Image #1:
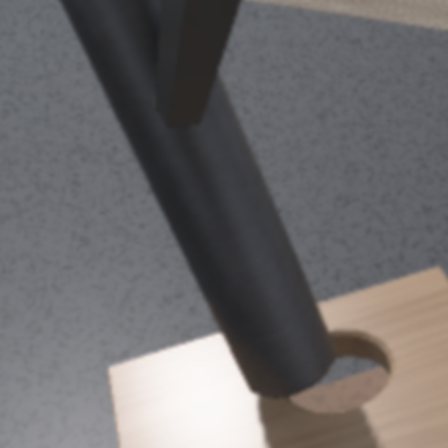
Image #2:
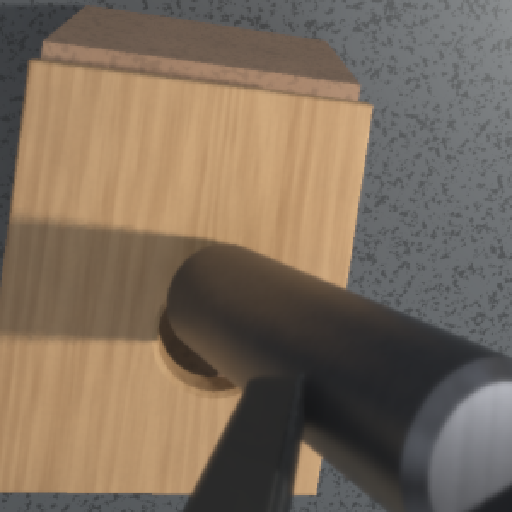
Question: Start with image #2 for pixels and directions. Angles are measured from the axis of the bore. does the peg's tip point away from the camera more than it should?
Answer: yes

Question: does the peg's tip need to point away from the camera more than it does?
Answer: no

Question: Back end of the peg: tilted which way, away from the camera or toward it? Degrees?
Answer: Toward the camera, 4°

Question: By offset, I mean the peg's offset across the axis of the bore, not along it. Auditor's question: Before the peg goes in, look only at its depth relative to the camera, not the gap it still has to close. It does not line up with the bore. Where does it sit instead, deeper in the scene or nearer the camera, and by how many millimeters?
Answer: Nearer the camera, 8.9 mm

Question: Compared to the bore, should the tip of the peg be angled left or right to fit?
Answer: Right.
